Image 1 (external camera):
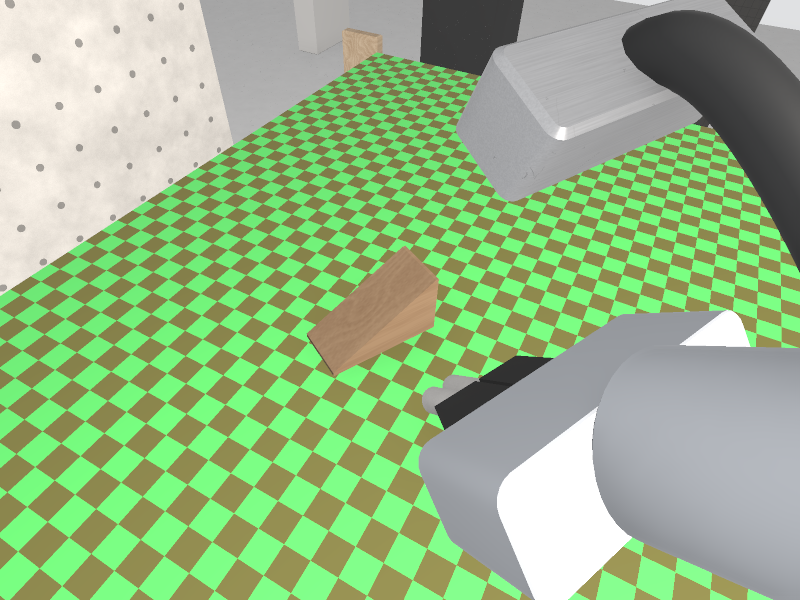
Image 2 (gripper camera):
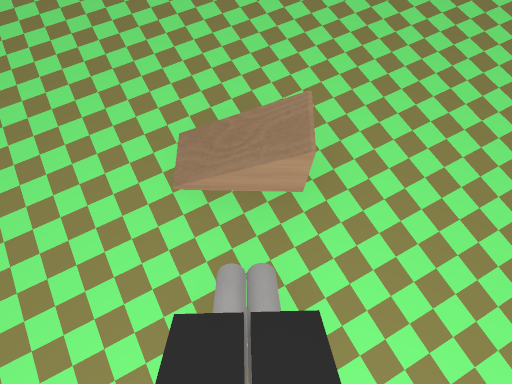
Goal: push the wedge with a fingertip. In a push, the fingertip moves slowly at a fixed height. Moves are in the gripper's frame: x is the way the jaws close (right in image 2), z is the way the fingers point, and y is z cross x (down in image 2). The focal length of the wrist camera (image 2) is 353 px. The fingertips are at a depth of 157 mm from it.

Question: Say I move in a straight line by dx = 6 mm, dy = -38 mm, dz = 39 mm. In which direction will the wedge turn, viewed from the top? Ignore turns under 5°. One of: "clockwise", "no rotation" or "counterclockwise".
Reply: no rotation

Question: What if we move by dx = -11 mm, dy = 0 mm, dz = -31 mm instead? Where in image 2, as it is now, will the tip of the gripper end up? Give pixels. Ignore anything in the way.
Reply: (216, 325)

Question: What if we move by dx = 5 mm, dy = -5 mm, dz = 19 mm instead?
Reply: (256, 244)

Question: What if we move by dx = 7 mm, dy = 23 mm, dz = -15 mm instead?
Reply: (263, 339)
